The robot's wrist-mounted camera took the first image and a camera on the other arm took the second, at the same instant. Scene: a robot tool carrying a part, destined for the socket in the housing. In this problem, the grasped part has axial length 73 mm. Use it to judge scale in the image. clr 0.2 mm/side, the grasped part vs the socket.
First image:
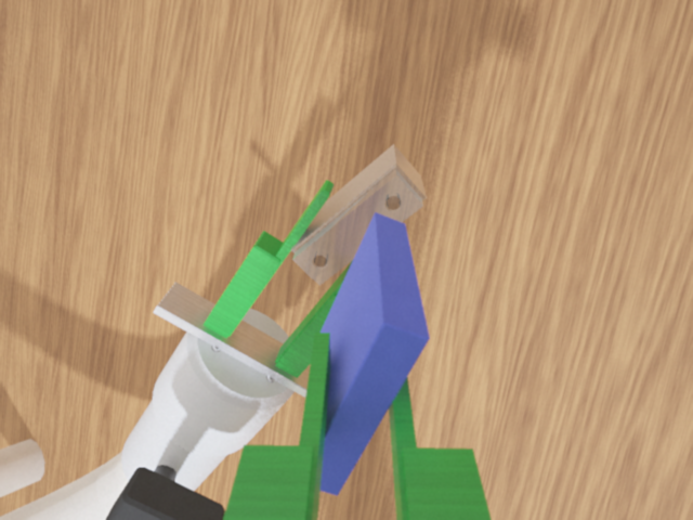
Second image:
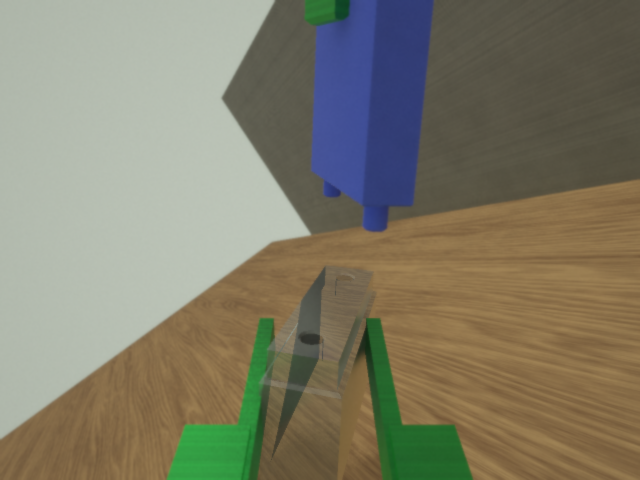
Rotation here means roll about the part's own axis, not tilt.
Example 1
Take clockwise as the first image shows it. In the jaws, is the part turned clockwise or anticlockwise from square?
Clockwise
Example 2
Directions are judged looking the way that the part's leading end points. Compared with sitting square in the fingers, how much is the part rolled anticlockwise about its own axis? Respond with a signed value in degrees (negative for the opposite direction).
-22
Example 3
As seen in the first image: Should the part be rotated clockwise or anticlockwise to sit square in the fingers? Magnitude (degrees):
22 degrees anticlockwise
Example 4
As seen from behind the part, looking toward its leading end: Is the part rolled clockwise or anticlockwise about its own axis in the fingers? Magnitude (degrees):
22 degrees clockwise
